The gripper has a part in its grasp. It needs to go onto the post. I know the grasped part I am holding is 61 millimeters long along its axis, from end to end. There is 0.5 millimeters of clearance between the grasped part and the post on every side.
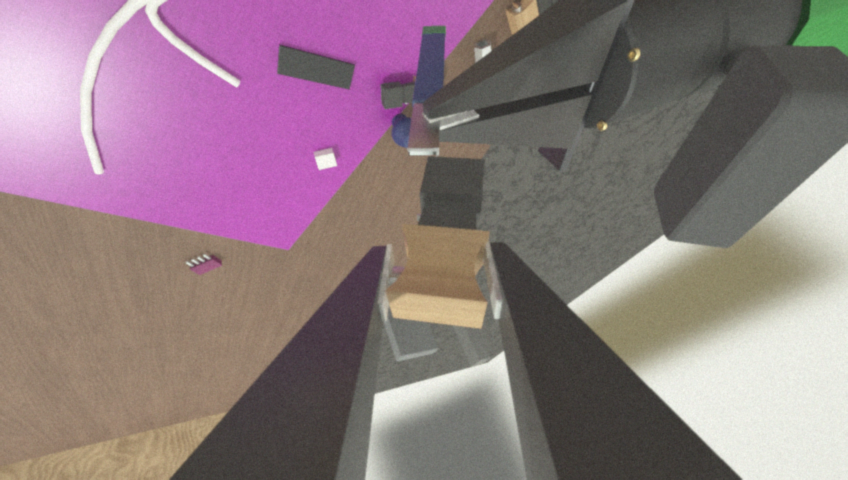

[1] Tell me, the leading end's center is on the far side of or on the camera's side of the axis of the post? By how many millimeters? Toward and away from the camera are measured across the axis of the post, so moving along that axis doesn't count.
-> 3.2 mm to the far side

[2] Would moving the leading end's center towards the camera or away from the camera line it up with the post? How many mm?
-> 3.2 mm towards

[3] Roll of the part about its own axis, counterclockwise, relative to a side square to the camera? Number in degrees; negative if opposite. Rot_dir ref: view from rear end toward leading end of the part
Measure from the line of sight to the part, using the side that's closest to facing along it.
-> 5

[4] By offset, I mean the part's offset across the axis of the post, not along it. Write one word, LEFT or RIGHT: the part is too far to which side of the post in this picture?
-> RIGHT

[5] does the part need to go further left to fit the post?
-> yes

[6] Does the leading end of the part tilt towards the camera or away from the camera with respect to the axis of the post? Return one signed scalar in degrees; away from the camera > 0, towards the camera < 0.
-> 0

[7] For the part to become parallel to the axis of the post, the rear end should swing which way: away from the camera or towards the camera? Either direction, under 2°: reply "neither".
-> neither

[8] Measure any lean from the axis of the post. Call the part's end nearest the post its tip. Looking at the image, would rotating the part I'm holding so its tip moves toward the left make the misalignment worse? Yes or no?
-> No

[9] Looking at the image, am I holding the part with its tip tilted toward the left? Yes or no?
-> No

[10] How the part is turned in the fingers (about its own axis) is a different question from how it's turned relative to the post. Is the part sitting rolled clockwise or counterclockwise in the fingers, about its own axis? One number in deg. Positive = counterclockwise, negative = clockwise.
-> 0

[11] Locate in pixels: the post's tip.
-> [423, 153]

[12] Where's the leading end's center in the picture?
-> [455, 170]

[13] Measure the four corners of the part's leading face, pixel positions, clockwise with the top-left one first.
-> [427, 155], [485, 158], [481, 183], [428, 180]

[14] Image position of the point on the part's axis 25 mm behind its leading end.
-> [449, 216]

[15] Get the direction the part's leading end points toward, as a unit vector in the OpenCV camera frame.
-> [0.15, -0.79, 0.59]

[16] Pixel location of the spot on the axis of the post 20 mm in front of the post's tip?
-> [420, 187]

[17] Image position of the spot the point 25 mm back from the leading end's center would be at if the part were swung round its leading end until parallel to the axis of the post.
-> [455, 217]

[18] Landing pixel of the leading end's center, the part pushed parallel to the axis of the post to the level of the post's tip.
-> [455, 160]
